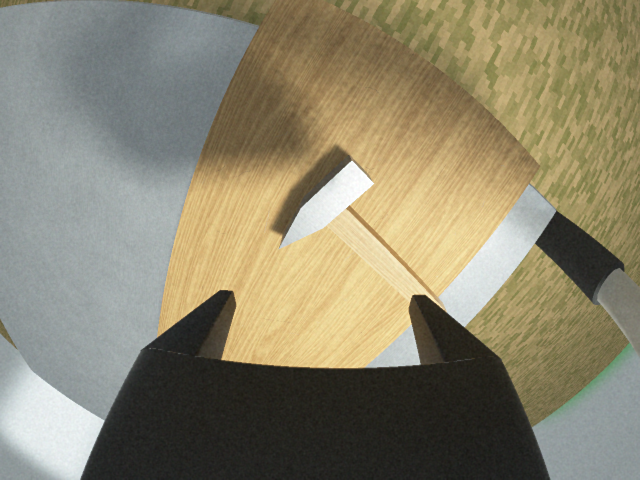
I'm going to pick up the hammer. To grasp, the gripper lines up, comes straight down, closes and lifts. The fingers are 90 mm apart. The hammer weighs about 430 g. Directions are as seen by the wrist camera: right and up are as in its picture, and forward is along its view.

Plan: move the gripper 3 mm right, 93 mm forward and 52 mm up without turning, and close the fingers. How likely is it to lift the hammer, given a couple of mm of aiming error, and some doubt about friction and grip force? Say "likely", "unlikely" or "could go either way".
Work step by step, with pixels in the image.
Open fingertips: [271, 213] and [378, 215]
Their height above the table: 21 mm
Way in: clear.
The fingers overlap it by 4 mm from their tips.
Width at the pads: 40 mm
Once gripped, the pads press on it about 10° from head-on.
Weight: about 430 g
Center of mass: [335, 208], 16 mm horizontally from the middle of where it's gripped
The pads can hold that.
Answer: likely

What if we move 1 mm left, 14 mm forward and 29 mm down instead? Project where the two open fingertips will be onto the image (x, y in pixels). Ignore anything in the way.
[242, 341] and [397, 345]

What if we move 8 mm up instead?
[234, 283] and [410, 287]

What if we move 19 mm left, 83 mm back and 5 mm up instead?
[85, 334] and [444, 367]

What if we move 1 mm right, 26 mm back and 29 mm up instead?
[216, 243] and [432, 247]
